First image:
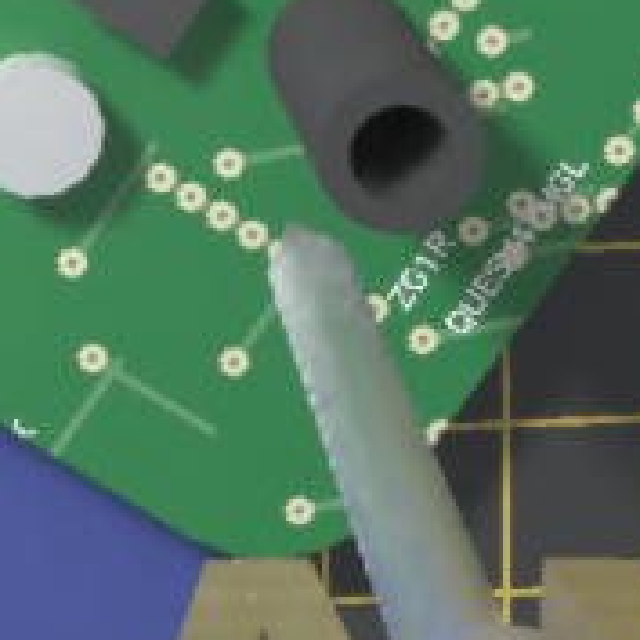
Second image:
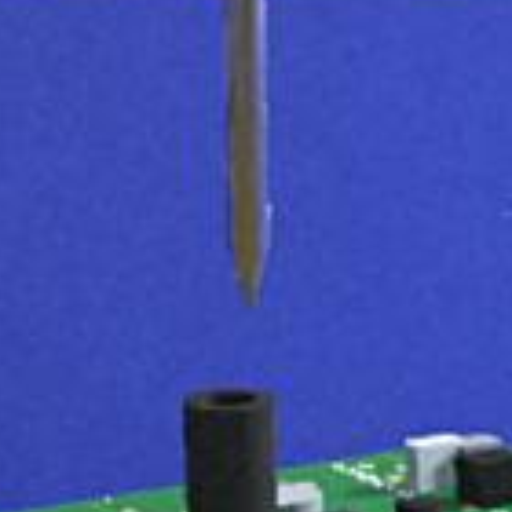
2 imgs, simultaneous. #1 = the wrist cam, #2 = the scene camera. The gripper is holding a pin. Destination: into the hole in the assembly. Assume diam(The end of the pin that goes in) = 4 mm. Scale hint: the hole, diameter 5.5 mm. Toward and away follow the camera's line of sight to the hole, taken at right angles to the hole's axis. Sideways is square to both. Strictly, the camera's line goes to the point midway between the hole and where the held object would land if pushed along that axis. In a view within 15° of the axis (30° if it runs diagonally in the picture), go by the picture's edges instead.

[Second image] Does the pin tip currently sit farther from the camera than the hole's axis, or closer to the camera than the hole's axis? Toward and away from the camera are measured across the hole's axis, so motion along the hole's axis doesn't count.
farther
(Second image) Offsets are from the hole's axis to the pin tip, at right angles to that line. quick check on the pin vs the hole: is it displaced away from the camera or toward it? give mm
away from the camera, 6.5 mm
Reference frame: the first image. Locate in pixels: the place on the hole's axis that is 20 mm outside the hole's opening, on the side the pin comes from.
(495, 315)
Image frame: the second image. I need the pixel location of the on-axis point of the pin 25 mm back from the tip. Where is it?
(244, 54)
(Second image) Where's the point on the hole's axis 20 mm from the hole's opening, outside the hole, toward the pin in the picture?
(221, 194)
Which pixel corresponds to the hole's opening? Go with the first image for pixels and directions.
(400, 154)
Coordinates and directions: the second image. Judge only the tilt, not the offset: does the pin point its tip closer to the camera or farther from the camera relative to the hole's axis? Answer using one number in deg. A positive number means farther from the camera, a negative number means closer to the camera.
-1
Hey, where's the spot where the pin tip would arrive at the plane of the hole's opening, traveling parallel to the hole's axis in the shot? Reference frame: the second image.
(251, 382)
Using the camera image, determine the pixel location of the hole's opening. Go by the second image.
(228, 399)
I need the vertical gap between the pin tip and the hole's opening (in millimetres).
7.2 mm
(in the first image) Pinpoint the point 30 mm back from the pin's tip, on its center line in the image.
(407, 525)
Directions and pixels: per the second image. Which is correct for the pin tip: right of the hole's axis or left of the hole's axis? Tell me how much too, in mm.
right, 2.3 mm
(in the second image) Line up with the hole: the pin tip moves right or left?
left
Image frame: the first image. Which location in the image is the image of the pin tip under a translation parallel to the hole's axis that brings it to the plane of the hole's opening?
(269, 173)
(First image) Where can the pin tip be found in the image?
(293, 226)
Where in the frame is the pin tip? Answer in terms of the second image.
(249, 309)
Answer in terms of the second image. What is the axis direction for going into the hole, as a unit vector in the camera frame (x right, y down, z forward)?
[0.04, 1.00, 0.07]
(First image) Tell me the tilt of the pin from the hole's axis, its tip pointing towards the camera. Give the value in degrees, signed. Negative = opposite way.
-1
